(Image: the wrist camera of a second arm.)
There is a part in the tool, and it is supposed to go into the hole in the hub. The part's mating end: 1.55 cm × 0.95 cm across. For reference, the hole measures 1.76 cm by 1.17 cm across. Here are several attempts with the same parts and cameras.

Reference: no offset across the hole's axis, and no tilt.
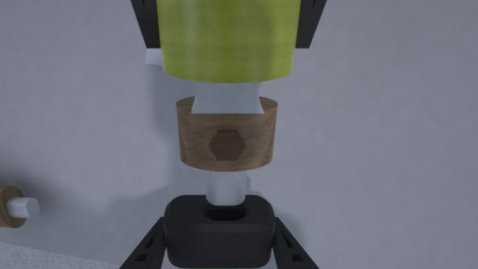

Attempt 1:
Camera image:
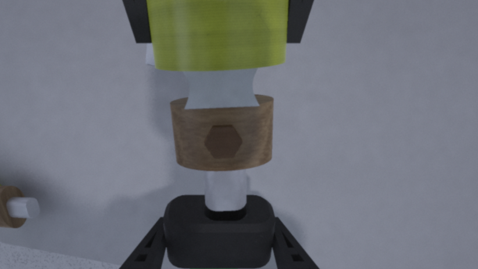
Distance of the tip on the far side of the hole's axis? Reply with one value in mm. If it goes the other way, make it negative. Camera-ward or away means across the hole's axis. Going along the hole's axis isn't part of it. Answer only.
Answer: -5.1

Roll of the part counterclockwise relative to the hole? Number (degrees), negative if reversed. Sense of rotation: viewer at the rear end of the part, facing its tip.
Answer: 0
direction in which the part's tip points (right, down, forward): [0.04, 0.93, 0.36]
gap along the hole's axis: 7.3 mm

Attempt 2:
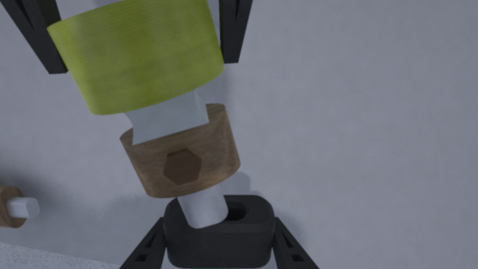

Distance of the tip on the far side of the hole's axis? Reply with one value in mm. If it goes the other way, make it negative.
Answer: -8.8

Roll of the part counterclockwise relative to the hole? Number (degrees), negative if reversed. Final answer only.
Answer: +6
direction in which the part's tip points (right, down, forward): [0.26, 0.86, 0.43]
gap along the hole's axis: 4.2 mm

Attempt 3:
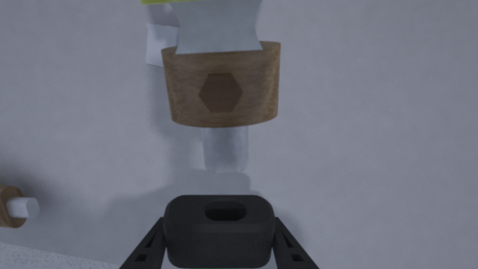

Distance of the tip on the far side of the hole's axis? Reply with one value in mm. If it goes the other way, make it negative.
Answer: -5.2

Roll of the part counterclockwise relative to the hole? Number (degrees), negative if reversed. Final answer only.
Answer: -3
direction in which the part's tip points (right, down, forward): [0.06, 0.89, 0.45]
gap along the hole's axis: 24.4 mm

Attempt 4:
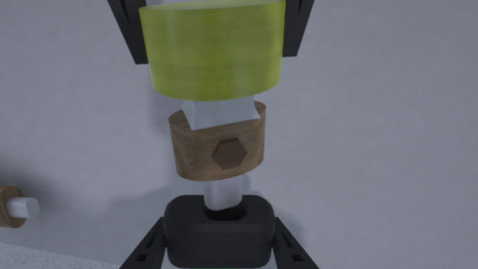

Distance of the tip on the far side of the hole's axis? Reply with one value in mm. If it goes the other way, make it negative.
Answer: +1.9

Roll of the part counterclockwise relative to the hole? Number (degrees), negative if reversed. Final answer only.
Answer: +17
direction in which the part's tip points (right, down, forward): [0.05, 0.87, 0.50]
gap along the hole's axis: 2.8 mm

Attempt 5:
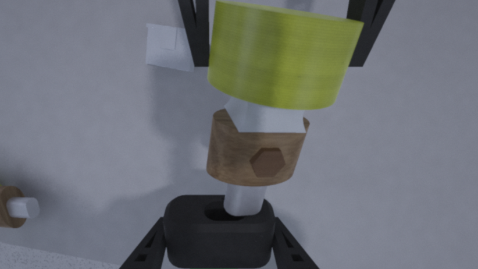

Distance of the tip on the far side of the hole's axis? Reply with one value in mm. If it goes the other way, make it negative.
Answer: -0.1

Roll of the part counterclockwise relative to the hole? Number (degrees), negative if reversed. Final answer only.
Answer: +13
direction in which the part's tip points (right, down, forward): [-0.13, 0.87, 0.48]
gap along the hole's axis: 1.5 mm
